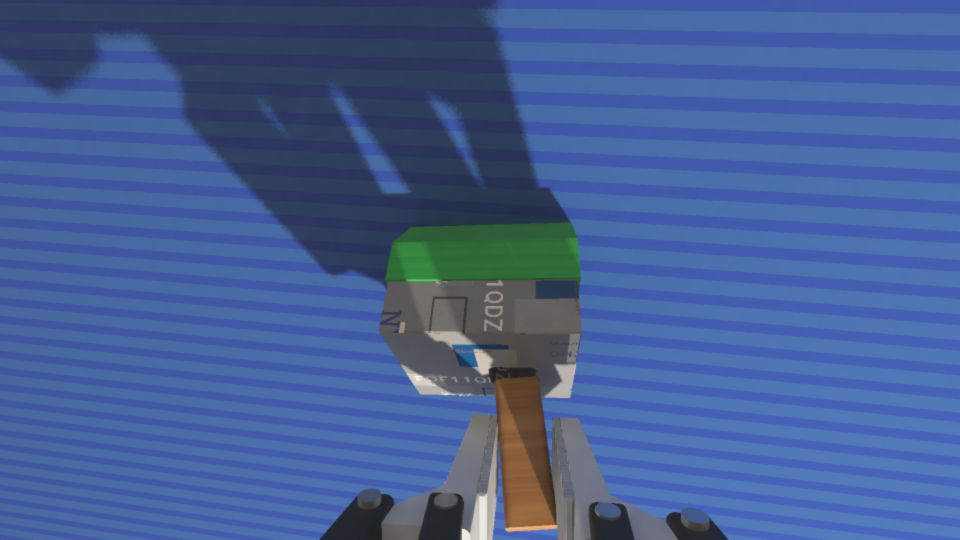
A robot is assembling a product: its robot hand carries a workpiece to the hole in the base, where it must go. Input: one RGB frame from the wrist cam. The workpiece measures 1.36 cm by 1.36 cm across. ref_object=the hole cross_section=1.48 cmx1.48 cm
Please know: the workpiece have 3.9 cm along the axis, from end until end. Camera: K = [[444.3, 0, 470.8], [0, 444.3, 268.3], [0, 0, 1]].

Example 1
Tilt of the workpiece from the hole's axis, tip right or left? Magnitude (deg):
Left, 6°
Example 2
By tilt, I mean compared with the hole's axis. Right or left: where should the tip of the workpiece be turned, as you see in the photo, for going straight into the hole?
right
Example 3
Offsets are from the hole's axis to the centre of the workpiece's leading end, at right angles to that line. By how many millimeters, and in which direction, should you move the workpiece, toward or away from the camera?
2.0 mm toward the camera
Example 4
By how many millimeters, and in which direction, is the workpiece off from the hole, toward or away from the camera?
2.0 mm away from the camera
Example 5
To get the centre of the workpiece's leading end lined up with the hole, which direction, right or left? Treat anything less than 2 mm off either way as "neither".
neither
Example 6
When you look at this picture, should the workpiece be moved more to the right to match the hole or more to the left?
left
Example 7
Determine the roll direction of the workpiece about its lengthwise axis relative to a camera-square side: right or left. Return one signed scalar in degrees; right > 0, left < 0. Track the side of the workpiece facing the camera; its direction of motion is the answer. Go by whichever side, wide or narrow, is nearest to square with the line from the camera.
1
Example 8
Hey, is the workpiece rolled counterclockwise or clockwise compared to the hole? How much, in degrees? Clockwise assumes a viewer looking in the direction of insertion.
Clockwise, 1°
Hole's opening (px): (513, 376)
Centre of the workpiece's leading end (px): (516, 385)
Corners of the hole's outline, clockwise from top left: (487, 366), (536, 367), (537, 385), (491, 384)
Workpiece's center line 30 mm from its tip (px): (527, 491)
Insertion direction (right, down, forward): [0.07, -0.83, 0.56]
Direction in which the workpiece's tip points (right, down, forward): [-0.04, -0.83, 0.56]
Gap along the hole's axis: 2.2 mm
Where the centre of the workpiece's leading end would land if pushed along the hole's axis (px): (516, 378)
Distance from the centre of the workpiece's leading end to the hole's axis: 2.3 mm
